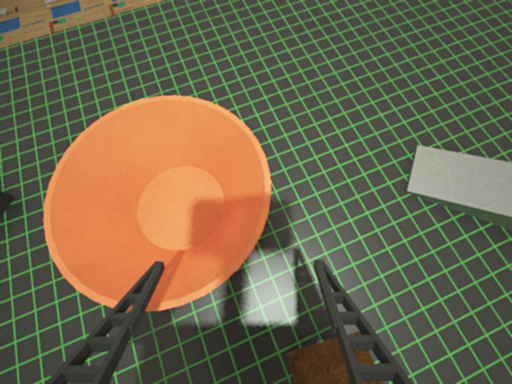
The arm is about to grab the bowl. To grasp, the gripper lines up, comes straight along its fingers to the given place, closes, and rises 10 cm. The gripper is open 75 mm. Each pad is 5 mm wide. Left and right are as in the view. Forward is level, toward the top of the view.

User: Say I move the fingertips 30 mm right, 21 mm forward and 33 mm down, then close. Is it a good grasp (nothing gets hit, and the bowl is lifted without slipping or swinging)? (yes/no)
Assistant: no

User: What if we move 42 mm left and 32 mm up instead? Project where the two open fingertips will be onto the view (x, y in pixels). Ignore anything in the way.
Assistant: [22, 262] and [220, 260]

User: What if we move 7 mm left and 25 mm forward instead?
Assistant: [157, 216] and [297, 214]

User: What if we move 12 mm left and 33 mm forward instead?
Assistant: [150, 201] and [287, 199]

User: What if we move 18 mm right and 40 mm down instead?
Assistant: [213, 265] and [327, 264]
